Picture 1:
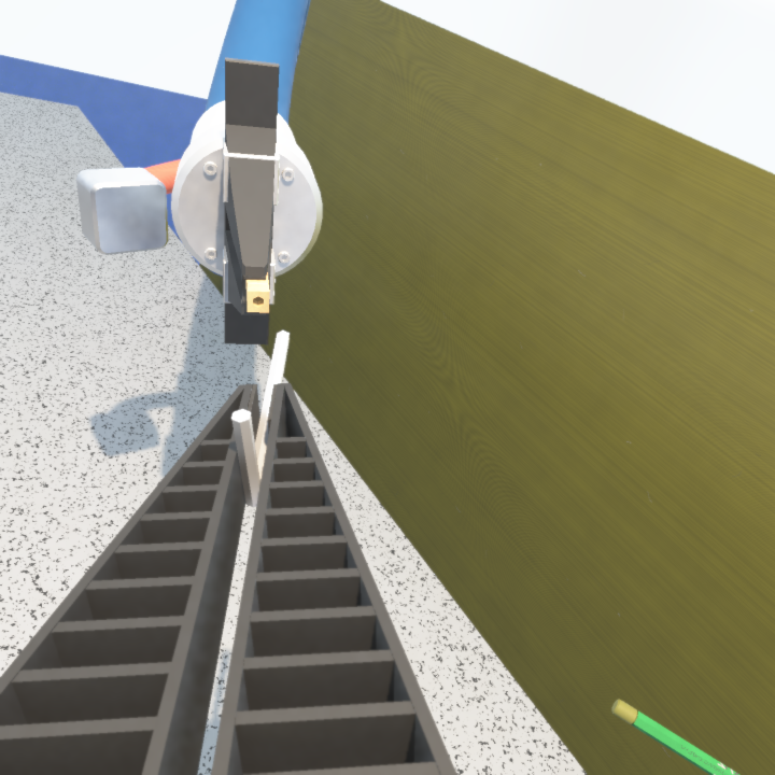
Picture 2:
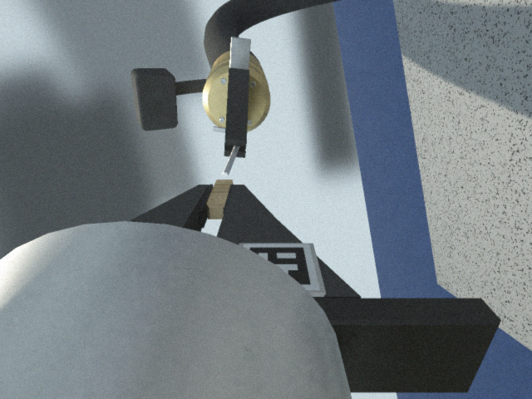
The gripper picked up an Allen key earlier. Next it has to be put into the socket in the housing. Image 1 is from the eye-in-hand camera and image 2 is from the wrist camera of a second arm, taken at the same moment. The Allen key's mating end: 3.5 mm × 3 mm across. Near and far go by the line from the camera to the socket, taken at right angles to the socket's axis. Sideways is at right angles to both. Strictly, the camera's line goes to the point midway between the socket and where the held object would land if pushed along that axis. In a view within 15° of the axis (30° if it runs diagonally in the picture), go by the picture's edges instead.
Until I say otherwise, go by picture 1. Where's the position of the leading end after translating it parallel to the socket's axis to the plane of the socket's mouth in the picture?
(277, 290)
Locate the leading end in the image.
(283, 335)
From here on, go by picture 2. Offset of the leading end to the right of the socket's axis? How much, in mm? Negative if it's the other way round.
-1.7
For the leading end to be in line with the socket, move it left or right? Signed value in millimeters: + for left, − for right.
-1.7
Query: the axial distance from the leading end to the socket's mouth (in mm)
28.4 mm
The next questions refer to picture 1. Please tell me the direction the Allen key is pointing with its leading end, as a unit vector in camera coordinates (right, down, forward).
[-0.02, -0.60, 0.80]
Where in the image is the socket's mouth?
(258, 301)
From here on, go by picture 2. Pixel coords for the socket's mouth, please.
(225, 186)
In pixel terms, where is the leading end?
(225, 174)
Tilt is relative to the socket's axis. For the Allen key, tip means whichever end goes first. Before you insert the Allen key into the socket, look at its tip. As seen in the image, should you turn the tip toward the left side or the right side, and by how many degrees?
The right side, 2 degrees
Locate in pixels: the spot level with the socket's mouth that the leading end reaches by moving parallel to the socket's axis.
(217, 198)
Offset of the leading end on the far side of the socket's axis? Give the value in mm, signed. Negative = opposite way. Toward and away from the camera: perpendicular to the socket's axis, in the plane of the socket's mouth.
6.4
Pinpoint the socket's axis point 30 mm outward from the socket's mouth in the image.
(232, 164)
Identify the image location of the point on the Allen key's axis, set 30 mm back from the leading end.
(235, 150)
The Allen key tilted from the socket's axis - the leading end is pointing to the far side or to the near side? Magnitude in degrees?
Far side, 11°
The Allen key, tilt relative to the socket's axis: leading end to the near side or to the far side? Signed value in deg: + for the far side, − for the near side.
11
